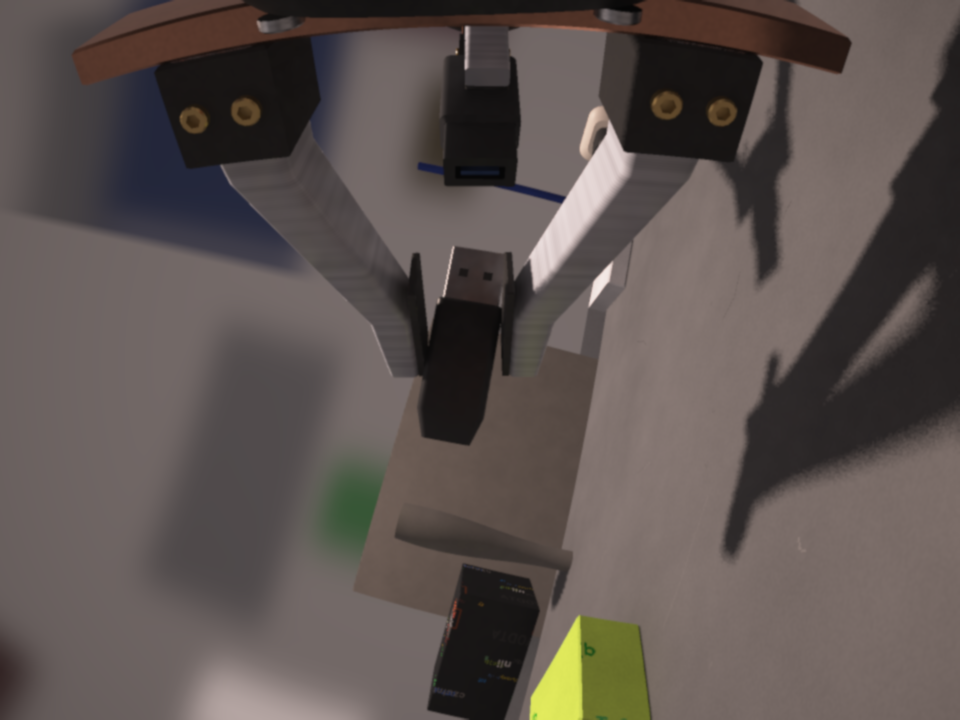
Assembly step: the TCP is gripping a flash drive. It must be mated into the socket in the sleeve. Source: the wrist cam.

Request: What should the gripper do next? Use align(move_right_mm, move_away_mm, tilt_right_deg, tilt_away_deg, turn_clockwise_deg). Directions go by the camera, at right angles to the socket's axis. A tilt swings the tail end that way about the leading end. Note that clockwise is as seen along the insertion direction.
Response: align(-0.1, 2.3, 10, -17, 1)
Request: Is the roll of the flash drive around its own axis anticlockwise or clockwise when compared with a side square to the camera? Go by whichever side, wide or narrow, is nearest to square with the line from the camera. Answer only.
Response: anticlockwise
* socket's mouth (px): (480, 172)
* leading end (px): (480, 252)
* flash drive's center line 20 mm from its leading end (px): (464, 340)
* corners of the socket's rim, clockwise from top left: (454, 165), (505, 166), (504, 179), (455, 179)
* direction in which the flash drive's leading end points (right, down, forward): [0.17, -0.98, 0.08]
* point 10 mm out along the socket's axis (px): (480, 203)
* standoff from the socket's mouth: 25.7 mm
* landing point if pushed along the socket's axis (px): (480, 166)
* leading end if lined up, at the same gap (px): (480, 257)
